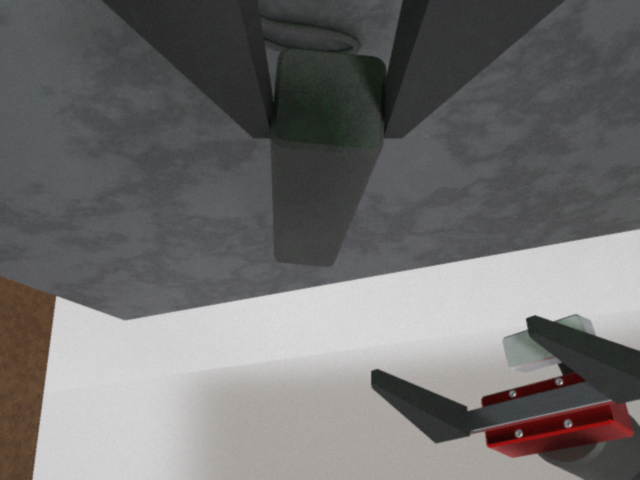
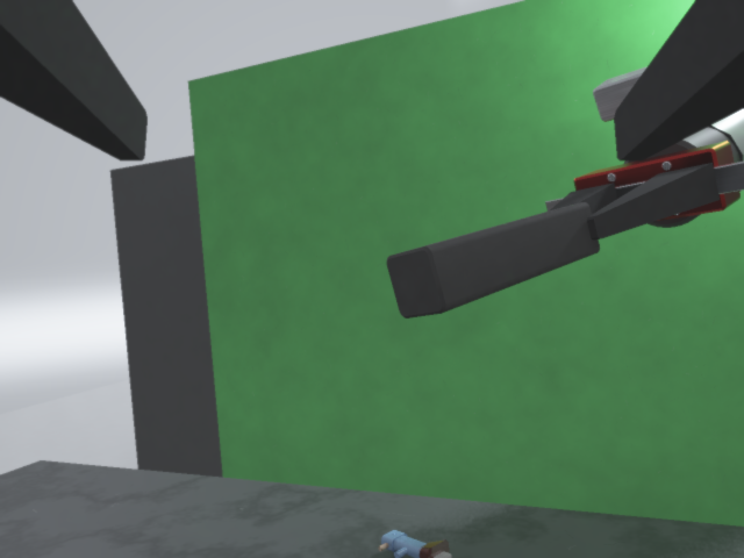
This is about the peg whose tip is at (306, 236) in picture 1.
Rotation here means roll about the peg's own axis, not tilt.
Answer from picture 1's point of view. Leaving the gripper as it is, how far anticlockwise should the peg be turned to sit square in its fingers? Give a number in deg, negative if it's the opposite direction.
4
